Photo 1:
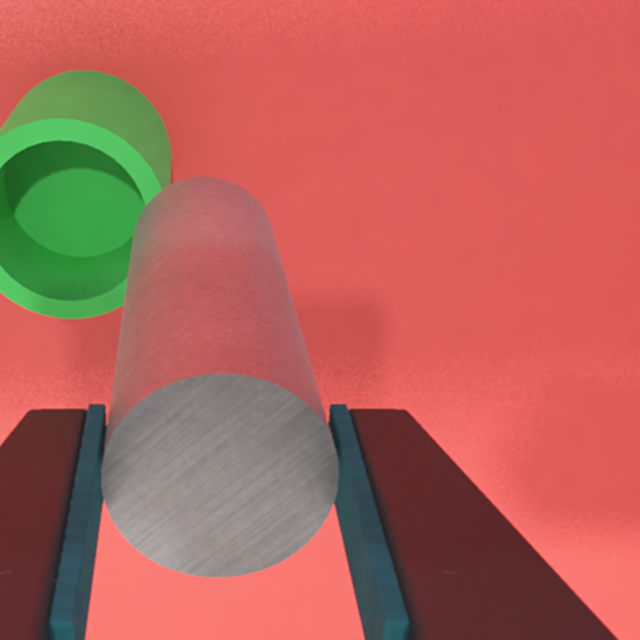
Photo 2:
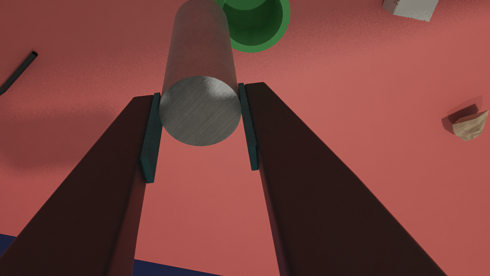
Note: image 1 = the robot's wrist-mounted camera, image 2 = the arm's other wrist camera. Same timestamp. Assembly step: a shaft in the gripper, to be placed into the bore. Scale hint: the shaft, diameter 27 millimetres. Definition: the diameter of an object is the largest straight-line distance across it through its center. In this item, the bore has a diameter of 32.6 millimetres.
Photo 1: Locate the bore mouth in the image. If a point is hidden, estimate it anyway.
(65, 224)

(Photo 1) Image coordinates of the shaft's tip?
(203, 247)

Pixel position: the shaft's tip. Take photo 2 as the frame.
(201, 24)

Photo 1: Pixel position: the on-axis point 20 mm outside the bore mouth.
(54, 258)

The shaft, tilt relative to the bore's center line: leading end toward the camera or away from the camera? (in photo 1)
away

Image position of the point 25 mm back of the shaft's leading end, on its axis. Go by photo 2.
(201, 43)

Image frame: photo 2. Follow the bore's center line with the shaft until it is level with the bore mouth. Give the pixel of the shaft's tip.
(201, 19)

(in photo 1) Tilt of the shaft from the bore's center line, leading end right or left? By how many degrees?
0°

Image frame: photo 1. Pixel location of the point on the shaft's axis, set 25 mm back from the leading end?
(206, 293)

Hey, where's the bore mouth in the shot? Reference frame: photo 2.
(252, 16)

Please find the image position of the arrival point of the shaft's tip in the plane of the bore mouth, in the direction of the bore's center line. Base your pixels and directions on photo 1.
(202, 231)

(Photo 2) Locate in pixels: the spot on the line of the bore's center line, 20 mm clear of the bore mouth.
(256, 28)
